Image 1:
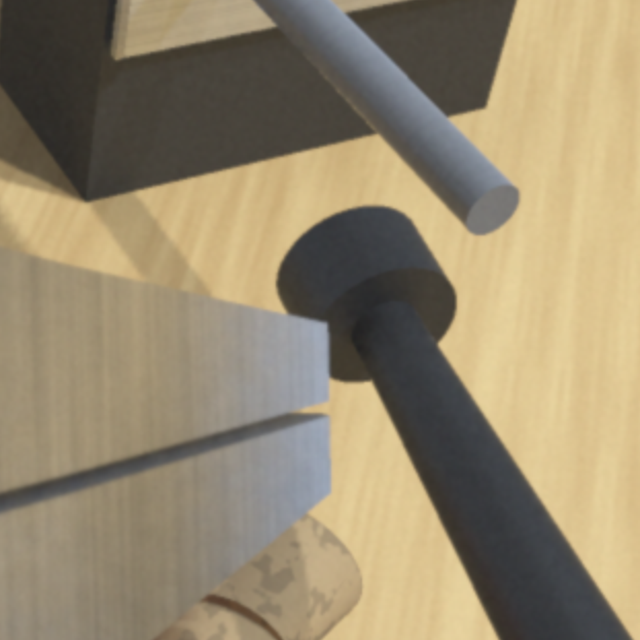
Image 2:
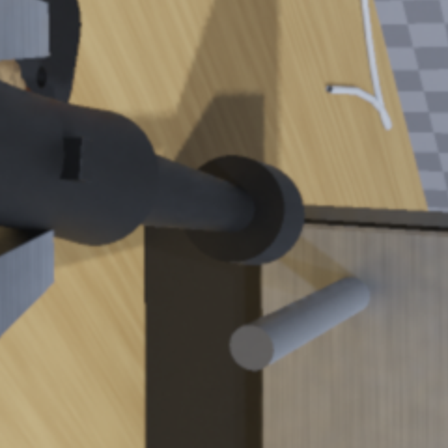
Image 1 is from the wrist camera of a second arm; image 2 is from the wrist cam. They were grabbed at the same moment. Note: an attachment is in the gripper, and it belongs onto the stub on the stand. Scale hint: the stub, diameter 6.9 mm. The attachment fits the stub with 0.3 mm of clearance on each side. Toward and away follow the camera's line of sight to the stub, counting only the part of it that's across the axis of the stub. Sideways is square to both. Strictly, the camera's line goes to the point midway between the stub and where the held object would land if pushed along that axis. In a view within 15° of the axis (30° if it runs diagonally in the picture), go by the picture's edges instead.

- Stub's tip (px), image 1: [493, 210]
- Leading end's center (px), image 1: [346, 262]
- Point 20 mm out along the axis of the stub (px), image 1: [607, 328]
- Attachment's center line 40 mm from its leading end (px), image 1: [521, 566]
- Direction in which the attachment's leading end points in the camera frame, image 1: [-0.29, -0.68, 0.68]
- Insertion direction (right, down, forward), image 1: [-0.44, -0.63, 0.64]
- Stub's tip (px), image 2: [251, 347]
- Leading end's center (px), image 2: [253, 213]
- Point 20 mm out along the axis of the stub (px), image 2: [206, 371]
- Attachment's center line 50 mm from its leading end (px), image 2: [111, 180]
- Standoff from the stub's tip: 3.1 mm
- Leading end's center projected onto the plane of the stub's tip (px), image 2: [260, 211]
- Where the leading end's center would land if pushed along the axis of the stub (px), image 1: [331, 243]
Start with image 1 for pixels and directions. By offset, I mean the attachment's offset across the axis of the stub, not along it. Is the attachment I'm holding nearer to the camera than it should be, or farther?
It's nearer than it should be.
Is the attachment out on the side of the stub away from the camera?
No
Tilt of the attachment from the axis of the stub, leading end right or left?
Right
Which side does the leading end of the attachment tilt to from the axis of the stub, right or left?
Right
